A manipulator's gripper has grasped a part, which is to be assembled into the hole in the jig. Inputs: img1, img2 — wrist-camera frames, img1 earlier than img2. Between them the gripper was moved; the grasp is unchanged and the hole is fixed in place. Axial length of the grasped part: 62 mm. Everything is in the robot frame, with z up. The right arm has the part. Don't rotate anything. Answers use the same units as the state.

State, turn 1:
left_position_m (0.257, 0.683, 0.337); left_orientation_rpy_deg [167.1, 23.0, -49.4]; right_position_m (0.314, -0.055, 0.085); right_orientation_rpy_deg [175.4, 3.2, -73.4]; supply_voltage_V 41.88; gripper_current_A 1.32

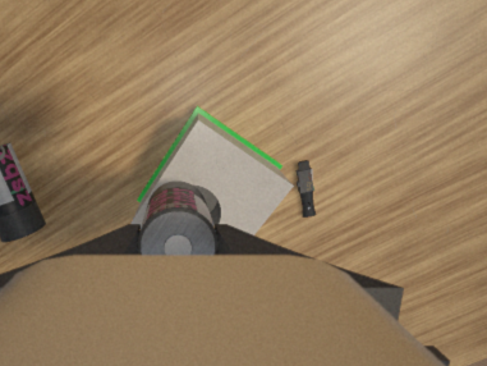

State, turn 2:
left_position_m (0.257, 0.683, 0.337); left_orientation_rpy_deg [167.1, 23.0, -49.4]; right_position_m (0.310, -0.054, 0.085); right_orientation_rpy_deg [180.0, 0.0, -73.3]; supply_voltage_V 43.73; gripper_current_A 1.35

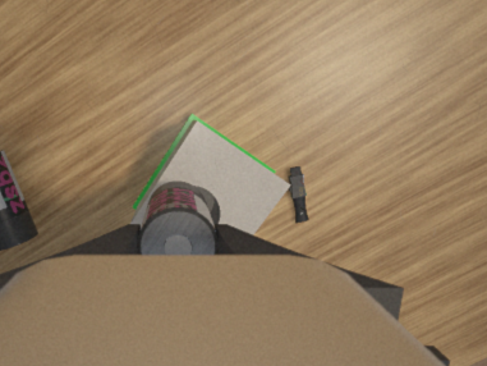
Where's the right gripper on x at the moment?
0.310 m
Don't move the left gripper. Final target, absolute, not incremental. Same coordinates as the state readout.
(0.257, 0.683, 0.337)
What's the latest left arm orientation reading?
[167.1, 23.0, -49.4]
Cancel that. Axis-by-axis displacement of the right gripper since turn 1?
(-0.004, 0.001, 0.000)
